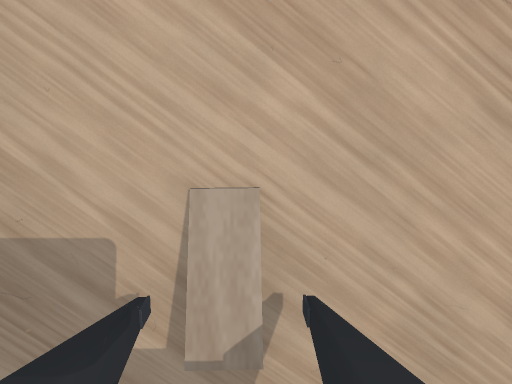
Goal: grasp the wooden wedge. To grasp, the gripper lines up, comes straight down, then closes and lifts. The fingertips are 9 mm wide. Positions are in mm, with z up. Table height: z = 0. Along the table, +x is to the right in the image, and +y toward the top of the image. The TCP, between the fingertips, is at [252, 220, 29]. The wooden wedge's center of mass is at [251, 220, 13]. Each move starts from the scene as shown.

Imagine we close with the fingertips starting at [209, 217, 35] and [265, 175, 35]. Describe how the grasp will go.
It slips out of the fingers as they lift.

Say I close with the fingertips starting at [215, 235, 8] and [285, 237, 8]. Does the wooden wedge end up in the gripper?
Yes.

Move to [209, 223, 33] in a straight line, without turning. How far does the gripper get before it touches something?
All the way

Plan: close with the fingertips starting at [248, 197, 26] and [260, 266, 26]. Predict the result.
A finger hits the wooden wedge on the way in.

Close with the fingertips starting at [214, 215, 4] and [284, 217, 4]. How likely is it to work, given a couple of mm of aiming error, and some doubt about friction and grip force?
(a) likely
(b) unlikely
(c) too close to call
a

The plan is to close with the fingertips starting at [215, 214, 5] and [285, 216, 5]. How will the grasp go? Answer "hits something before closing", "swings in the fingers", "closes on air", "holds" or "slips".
holds

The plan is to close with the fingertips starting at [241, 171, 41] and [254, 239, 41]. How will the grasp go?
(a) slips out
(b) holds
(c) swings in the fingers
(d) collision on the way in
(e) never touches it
e

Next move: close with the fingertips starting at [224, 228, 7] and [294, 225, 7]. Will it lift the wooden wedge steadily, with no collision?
Yes

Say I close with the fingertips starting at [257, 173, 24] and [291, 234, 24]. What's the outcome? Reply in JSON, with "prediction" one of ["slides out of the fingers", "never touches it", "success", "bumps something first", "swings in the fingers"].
{"prediction": "slides out of the fingers"}
